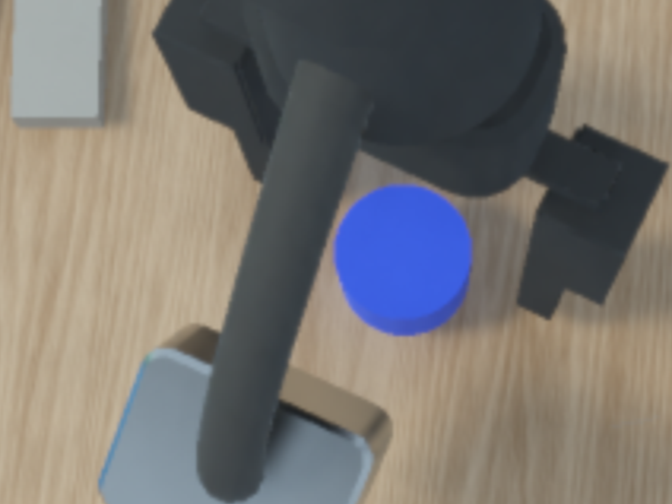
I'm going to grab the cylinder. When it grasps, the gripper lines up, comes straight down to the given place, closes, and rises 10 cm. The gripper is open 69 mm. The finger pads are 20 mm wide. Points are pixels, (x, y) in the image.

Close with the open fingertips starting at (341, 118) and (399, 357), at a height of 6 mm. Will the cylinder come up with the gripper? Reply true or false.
true
